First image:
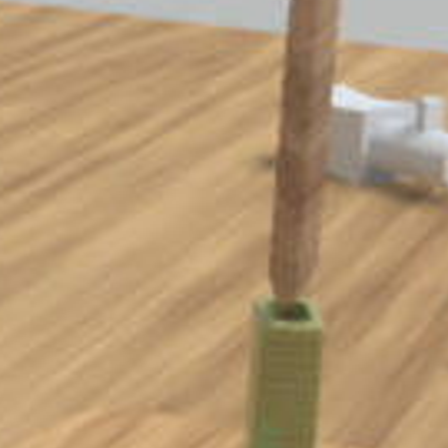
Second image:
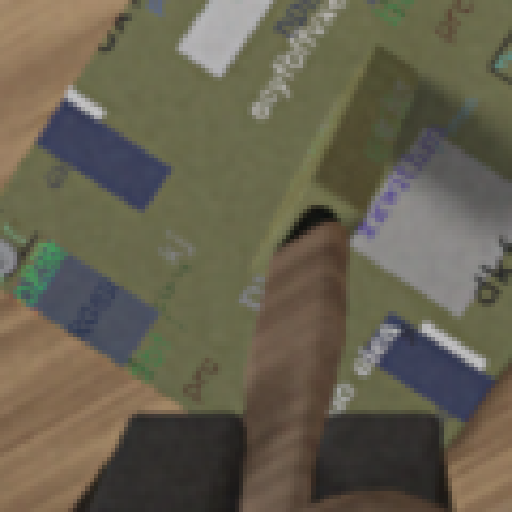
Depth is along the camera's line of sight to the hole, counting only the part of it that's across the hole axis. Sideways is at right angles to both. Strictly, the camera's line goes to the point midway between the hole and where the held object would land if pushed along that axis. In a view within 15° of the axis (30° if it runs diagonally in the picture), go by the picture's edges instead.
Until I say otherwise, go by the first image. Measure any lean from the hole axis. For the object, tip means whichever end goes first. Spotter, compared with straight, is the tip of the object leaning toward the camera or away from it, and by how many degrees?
Away from the camera, 16°
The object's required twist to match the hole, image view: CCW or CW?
CCW
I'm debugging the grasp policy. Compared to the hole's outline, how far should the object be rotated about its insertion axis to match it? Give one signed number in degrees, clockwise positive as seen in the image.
-28°
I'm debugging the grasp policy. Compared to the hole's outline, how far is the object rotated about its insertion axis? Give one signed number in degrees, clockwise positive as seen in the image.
28°
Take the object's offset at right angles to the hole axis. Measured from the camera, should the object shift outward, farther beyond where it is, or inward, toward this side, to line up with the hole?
Outward
